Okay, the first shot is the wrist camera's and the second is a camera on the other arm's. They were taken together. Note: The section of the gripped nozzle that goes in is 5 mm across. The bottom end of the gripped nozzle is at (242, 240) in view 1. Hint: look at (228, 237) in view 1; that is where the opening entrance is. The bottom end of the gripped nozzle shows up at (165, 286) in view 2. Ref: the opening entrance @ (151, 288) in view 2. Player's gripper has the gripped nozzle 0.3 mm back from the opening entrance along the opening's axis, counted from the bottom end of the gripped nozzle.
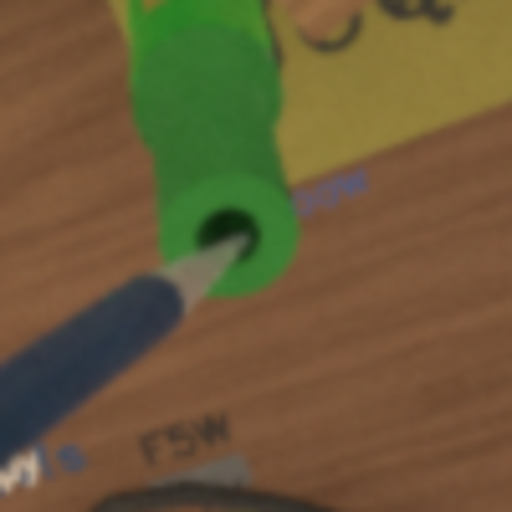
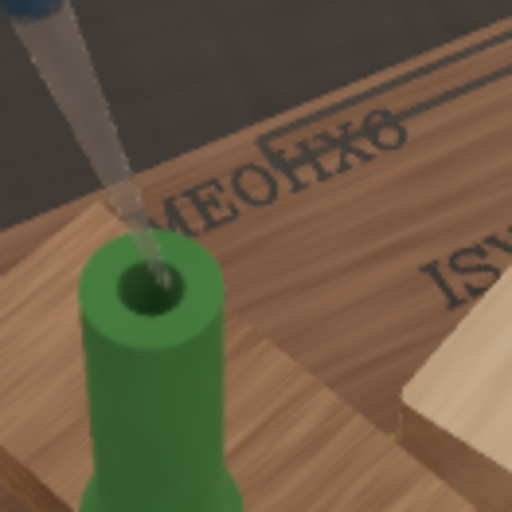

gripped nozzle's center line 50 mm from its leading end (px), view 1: (84, 353)
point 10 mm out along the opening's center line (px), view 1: (234, 280)
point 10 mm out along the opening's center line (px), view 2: (148, 220)
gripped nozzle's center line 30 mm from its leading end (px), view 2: (46, 24)
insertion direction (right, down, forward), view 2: [0.00, 0.57, 0.82]
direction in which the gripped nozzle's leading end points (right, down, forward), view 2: [0.31, 0.69, 0.65]
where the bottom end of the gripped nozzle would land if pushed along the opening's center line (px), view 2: (165, 288)
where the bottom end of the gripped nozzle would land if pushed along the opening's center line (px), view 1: (242, 238)
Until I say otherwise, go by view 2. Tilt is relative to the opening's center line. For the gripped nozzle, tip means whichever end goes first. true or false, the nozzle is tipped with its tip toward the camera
true
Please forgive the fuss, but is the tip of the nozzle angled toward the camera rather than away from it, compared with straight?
Yes
